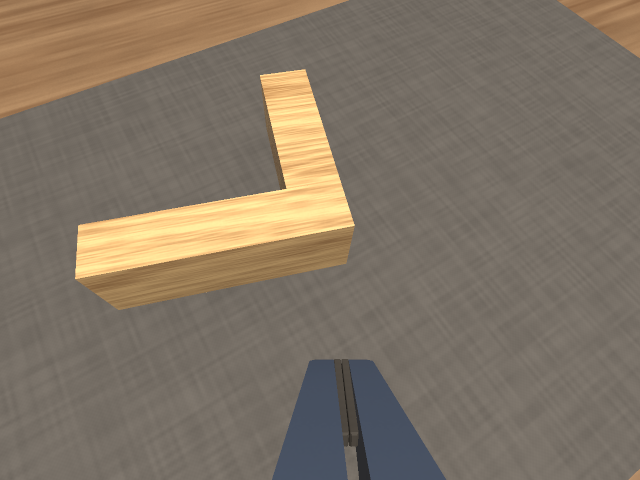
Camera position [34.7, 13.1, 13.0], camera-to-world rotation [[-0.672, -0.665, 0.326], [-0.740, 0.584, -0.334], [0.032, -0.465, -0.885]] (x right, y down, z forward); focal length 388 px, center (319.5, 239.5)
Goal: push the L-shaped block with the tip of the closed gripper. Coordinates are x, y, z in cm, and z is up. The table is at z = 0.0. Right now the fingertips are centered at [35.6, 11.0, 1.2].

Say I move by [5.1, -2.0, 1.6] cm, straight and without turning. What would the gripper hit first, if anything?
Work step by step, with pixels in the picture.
Path of the gripper's tip: [340, 364] to [279, 188]
Height above the table: 1.2 cm to 2.8 cm
After 3.5 cm, a finger hits the L-shaped block at [278, 247].
Answer: The L-shaped block

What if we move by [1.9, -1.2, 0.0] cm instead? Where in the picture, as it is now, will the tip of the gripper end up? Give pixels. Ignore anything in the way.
[326, 294]

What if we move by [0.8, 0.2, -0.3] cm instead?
[318, 351]
